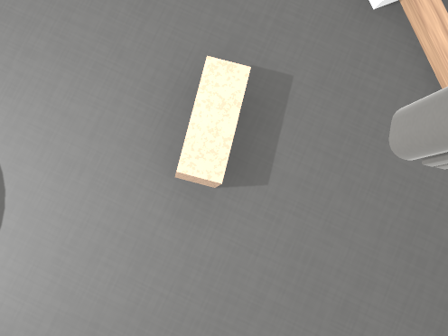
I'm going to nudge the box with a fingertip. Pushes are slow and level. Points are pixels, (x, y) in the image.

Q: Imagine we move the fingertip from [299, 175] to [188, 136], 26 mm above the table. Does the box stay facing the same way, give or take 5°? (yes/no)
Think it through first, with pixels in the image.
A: In the image, it goes mostly left.
The center of mass is at [211, 124].
The push's line passes below the center of mass.
Pushing left, below the center of mass, turns it clockwise.
Answer: no
